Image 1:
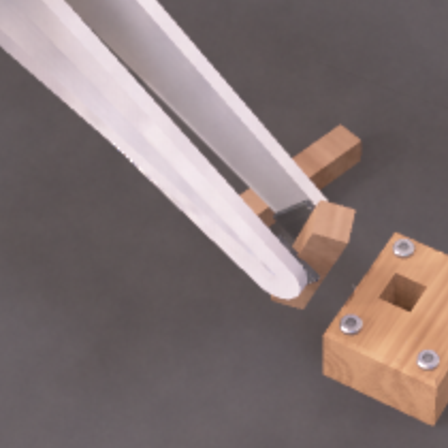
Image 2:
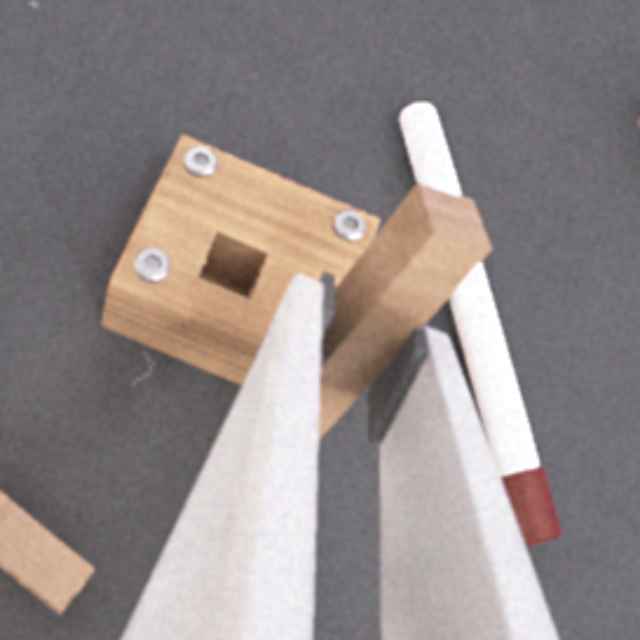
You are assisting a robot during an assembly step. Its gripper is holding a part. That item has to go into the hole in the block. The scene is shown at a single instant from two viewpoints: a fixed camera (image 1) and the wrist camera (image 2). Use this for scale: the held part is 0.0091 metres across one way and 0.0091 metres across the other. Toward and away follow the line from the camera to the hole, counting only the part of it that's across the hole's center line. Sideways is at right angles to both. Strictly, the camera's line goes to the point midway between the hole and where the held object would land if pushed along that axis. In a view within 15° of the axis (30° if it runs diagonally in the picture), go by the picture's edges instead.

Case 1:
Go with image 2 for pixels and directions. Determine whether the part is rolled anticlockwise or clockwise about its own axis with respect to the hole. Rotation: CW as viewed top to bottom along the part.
anticlockwise
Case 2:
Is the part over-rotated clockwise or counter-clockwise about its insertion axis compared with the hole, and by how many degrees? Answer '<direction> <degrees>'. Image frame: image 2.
counter-clockwise 20
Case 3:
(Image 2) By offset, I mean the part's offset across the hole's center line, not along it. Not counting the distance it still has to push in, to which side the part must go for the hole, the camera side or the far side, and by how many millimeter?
To the far side, 23.3 mm.
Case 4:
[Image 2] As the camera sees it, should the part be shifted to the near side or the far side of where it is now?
the far side
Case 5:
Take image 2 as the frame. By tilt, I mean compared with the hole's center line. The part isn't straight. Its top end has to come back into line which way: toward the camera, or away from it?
toward
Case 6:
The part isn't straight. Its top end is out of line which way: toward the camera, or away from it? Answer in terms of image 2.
away
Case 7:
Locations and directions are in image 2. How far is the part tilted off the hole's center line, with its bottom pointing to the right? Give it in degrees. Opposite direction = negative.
-5
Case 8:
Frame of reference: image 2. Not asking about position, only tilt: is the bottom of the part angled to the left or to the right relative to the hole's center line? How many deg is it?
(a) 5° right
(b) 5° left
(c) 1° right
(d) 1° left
b
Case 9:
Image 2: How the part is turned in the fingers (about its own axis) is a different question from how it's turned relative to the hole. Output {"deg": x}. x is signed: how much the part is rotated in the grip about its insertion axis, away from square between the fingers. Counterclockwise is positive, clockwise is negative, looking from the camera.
{"deg": 21}
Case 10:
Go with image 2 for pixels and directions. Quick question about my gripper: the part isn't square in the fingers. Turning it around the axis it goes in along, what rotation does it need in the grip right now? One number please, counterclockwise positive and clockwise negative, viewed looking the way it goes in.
-21°
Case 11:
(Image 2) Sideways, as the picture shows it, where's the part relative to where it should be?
Too far right
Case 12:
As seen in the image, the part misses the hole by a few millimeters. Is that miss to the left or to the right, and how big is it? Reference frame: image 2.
To the right, 19.7 mm
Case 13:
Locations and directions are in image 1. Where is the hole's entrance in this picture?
[402, 292]
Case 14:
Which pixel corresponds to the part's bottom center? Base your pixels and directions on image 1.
[290, 289]
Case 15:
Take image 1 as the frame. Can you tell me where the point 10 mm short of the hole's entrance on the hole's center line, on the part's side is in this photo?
[404, 270]
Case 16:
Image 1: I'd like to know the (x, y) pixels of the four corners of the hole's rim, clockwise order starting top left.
[395, 272], [427, 286], [410, 312], [378, 297]
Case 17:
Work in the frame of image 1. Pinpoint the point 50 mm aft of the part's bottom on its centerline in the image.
[333, 222]
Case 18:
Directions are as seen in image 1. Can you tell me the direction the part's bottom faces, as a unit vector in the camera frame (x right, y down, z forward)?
[-0.26, 0.34, 0.90]
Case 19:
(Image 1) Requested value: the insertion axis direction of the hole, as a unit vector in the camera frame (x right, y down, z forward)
[-0.02, 0.61, 0.79]
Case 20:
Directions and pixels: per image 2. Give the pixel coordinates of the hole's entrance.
[233, 264]
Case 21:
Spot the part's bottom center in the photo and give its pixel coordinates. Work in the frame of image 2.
[275, 427]
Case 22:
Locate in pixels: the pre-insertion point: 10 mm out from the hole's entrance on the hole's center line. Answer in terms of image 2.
[245, 238]
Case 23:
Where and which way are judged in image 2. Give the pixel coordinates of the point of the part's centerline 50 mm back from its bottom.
[451, 219]
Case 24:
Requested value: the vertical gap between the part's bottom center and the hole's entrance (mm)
2.5 mm
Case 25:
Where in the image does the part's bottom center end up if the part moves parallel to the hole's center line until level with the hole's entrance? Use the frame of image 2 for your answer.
[271, 431]
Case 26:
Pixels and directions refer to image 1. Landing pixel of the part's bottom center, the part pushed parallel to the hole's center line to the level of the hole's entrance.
[290, 295]
